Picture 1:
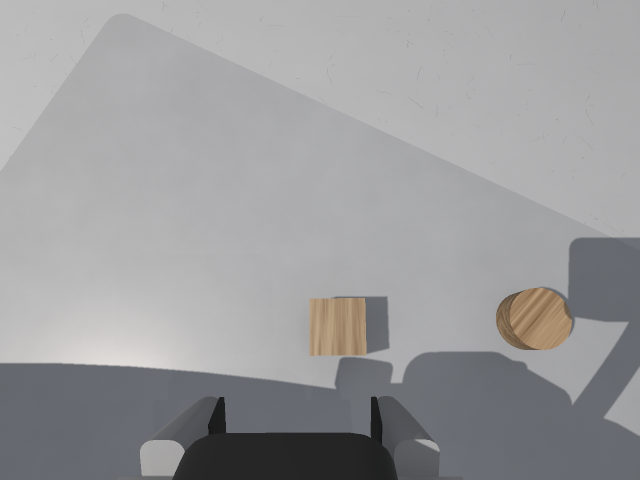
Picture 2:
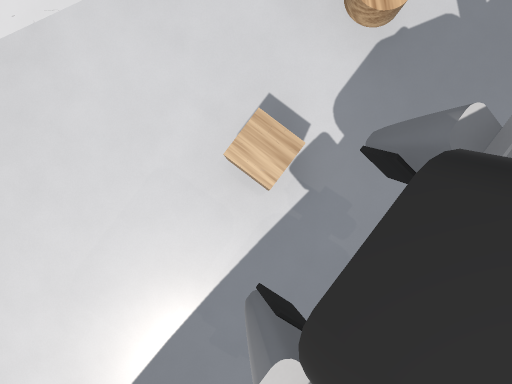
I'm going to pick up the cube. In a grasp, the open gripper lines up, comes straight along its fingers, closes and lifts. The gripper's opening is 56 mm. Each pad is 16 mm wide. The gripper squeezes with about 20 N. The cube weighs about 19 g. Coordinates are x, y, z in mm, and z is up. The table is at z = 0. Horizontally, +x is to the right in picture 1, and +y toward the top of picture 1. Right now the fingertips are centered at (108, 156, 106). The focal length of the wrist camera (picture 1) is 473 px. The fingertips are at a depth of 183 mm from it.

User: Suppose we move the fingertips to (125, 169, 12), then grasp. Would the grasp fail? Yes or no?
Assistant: Yes

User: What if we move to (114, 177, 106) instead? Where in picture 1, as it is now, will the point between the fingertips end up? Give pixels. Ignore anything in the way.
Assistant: (314, 358)

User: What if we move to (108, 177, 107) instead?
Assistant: (298, 358)
